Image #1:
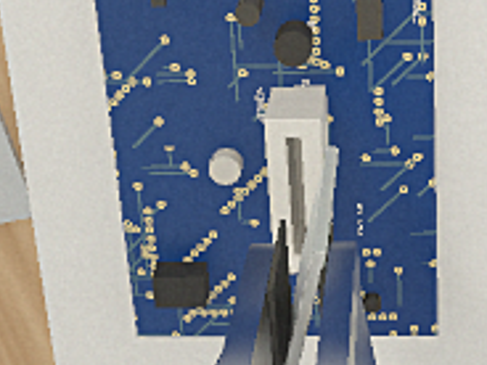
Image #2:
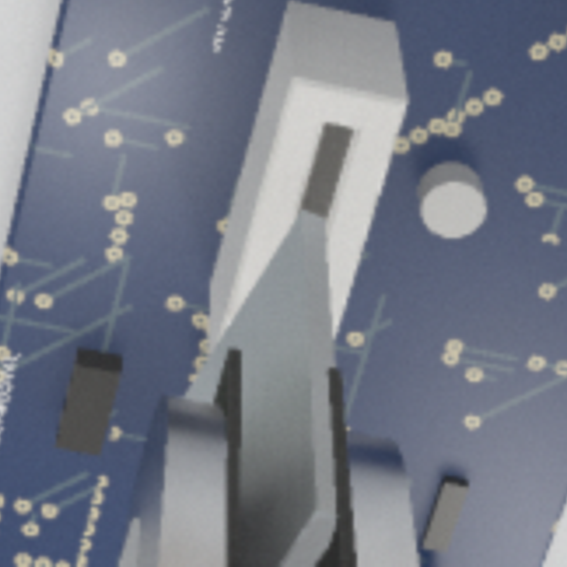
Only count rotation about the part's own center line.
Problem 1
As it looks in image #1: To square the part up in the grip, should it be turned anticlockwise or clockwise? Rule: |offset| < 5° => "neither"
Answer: anticlockwise
